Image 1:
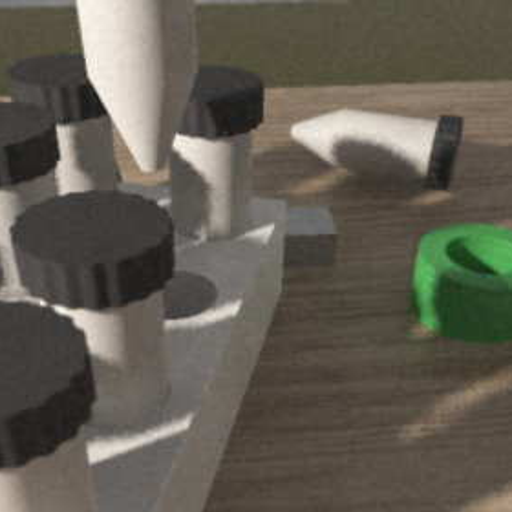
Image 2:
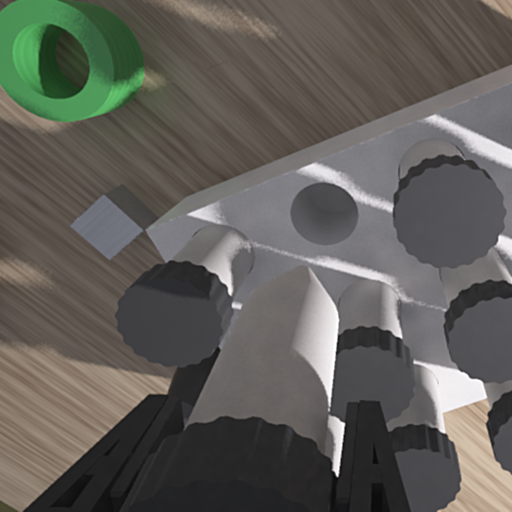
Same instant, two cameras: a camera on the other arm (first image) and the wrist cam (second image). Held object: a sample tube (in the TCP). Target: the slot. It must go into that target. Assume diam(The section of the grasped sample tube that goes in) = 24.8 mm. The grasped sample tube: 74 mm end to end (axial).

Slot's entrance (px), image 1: (170, 293)
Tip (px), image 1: (152, 166)
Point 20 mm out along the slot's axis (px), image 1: (166, 225)
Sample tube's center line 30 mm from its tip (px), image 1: (139, 32)
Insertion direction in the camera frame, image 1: [-0.01, 0.73, 0.68]
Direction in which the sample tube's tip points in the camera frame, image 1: [0.01, 0.71, 0.70]
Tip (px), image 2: (302, 274)
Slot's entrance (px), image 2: (324, 214)
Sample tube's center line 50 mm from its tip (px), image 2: (264, 413)
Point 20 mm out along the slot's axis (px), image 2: (316, 238)
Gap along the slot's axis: 33 mm
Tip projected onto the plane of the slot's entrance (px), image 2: (318, 227)
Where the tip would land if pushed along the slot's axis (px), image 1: (161, 283)
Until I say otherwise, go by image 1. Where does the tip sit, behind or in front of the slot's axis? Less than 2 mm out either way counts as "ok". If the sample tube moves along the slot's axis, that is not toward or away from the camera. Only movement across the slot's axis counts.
Behind
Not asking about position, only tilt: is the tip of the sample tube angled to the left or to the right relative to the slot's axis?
Right
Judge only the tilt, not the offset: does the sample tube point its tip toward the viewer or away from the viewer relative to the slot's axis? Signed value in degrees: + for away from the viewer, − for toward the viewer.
1
